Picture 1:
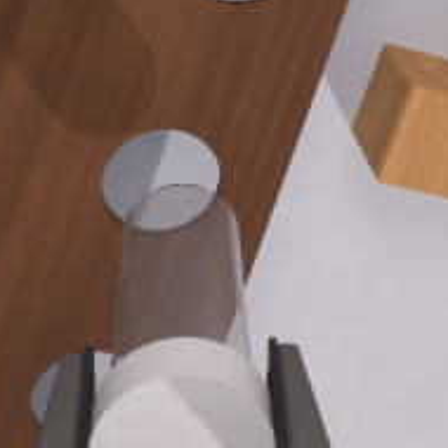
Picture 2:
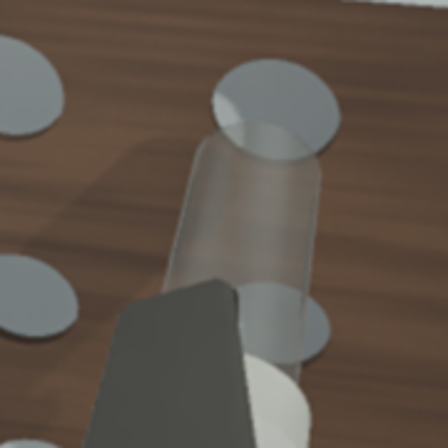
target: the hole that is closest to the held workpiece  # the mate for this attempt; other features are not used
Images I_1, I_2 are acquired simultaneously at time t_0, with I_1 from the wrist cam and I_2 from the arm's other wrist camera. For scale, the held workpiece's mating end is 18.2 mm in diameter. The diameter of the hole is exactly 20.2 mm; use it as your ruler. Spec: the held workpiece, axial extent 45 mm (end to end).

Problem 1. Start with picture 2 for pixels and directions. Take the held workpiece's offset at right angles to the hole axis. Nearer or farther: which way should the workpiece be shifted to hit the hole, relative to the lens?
Farther
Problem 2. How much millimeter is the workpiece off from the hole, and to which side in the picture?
0.6 mm to the left
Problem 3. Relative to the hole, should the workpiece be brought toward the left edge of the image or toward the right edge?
It should be brought toward the right edge.
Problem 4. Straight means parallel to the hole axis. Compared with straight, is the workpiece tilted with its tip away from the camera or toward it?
It's tilted with its tip toward the camera.
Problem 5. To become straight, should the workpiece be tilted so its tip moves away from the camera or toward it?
It should be tilted so its tip moves away from the camera.
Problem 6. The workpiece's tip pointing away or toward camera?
toward
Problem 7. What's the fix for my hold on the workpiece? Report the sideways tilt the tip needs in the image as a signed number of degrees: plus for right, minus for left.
3°
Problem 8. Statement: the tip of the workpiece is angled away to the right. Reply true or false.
false
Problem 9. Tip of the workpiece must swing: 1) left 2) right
2
